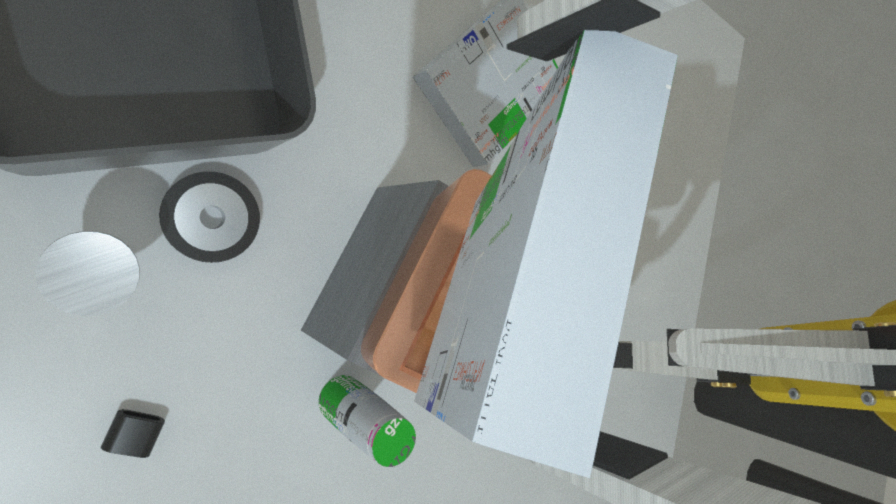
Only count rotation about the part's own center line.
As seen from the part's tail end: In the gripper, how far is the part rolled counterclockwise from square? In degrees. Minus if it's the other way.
-20.8
